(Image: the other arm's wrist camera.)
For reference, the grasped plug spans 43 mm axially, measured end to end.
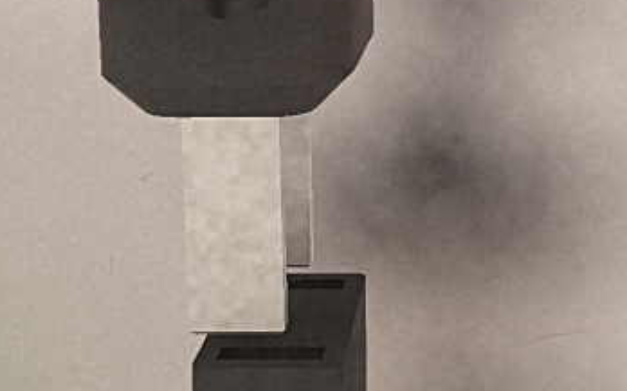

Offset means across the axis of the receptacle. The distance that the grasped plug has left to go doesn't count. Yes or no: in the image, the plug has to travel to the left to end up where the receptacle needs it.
No

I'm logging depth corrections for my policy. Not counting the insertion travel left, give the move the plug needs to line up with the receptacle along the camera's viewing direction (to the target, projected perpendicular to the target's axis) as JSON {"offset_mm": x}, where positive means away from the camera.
{"offset_mm": -1.7}

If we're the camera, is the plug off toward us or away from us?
away from us

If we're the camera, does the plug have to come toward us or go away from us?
toward us
